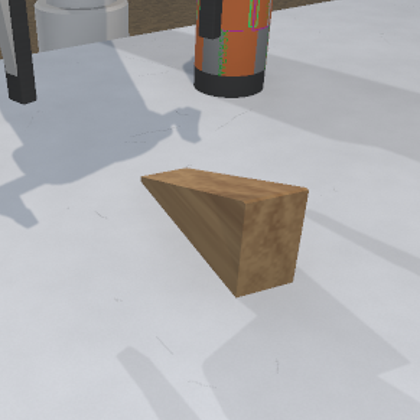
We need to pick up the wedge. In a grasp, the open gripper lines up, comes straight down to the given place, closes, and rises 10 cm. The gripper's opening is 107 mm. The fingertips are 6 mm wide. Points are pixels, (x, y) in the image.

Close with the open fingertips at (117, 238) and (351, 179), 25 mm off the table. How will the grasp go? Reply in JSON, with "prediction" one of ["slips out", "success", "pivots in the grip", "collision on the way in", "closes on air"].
{"prediction": "success"}
